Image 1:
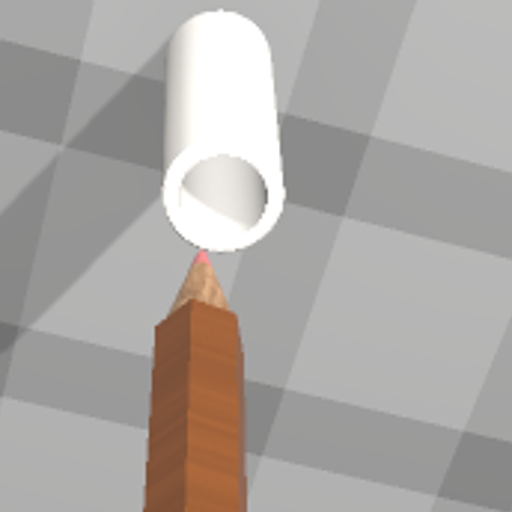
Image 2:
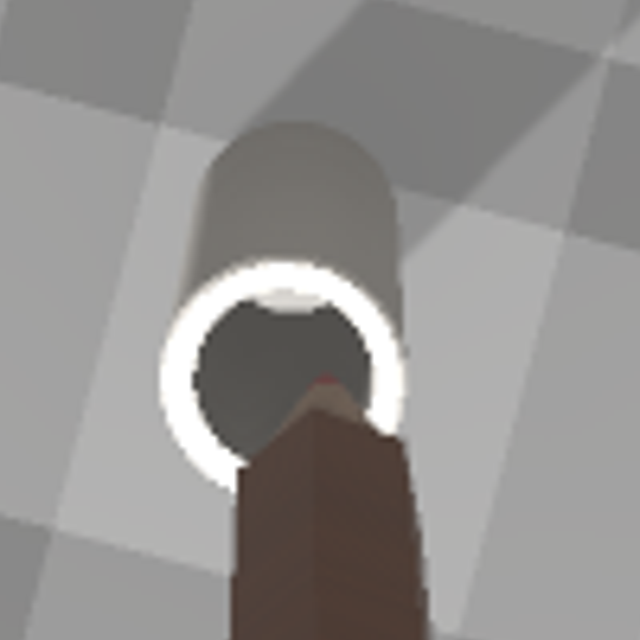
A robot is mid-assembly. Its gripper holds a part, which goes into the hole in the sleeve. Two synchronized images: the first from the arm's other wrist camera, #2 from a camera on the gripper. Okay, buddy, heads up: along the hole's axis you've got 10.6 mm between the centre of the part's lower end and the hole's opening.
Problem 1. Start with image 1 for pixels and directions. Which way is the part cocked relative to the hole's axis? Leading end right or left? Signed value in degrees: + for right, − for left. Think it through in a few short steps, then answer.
Leading end at [201, 254]
50 mm back along its center line: [197, 463]
If it were straight, that would be at [204, 475]
The difference has a component of 7.0 px left
At about 10.1 px/mm, that's 7.0 / 10.1 = 0.7 mm
Its rear end leans asin(0.7 / 50) = 1° that way, so its leading end points right
So: 1

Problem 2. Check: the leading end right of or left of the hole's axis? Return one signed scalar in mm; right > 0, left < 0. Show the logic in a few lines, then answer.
Leading end at [201, 254], hole at [222, 197]
Gap along the axis ≈ 10.6 mm
Pushed straight in, it lands at [201, 216]
Its miss has a component of 22.1 px left
Scale that way ≈ 8.08 px/mm
Offset = 22.1 / 8.08 = 2.7 mm
So: -2.7

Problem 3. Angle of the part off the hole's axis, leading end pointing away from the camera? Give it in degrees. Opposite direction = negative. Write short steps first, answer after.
If it were straight, the part would be seen about 25° from end-on
It's seen about 24° from end-on
Its rear end leans 25 - 24 = 1° toward the camera, so its leading end points away from the camera
So: 1

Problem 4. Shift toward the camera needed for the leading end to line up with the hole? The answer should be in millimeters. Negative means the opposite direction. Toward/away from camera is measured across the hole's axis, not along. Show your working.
Image 1: leading end at [201, 254], hole at [222, 197]
Image 2: leading end at [326, 381], hole at [283, 379]
Let g be the gap along the axis, d the offset away from image 1's camera, and s the offset to the right in image 1
s ≈ -2.7 mm
In image 1 it looks 6.5 mm out along the axis: 0.4 g + 0.92 d + 0.01 s = 6.5
In image 2 it looks -0.1 mm out along the axis: 0.24 g - 0.97 d + 0.1 s = -0.1
Solving: g = 10.7 mm, d = 2.5 mm
So: 2.5
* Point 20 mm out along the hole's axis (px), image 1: [225, 269]
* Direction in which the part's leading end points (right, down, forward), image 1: [0.01, -0.61, 0.79]
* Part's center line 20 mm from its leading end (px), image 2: [328, 484]
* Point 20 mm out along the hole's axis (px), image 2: [277, 467]
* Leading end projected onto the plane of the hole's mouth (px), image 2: [327, 338]

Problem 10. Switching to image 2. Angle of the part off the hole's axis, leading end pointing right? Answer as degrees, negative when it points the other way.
-1

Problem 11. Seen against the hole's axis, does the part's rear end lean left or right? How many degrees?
Right, 1°

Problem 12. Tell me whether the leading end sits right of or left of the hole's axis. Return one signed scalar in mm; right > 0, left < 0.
2.7
